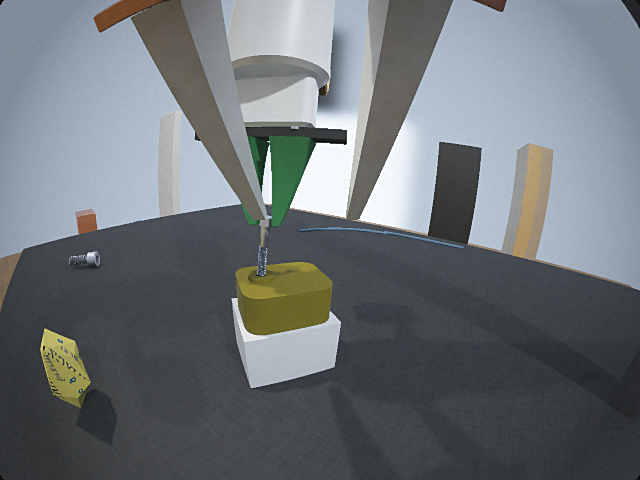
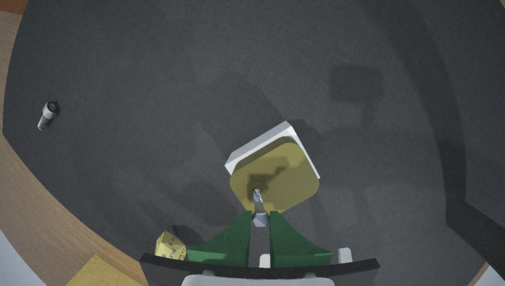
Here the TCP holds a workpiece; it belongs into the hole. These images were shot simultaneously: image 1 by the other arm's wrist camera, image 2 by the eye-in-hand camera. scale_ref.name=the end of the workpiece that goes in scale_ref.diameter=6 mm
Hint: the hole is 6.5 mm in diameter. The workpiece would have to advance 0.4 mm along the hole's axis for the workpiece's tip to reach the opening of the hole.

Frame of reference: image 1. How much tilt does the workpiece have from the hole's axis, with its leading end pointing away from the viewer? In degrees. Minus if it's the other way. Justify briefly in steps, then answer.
If it were straight, the workpiece would be seen about 65° from end-on
It's seen about 64° from end-on
Its rear end leans 65 - 64 = 1° toward the viewer, so its leading end points away from the viewer
Answer: +1

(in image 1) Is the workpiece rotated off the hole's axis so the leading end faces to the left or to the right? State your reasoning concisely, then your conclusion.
Leading end at [261, 273]
30 mm back along its center line: [265, 230]
If it were straight, that would be at [261, 229]
The difference has a component of 4.3 px to the right
At about 1.61 px/mm, that's 4.3 / 1.61 = 2.7 mm
Its rear end leans asin(2.7 / 30) = 5° that way, so its leading end points to the left
Answer: Left

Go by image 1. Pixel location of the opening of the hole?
[261, 274]

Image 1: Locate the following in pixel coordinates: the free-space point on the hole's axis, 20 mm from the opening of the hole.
[260, 245]

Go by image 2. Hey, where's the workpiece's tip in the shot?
[256, 192]

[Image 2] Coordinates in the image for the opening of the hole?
[256, 192]

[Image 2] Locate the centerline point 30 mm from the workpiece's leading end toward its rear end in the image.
[260, 213]

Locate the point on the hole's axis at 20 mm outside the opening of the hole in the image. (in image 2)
[255, 205]

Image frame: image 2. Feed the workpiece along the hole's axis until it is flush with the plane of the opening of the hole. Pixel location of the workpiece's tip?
[256, 192]

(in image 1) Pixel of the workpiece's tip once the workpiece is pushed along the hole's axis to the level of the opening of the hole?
[261, 274]
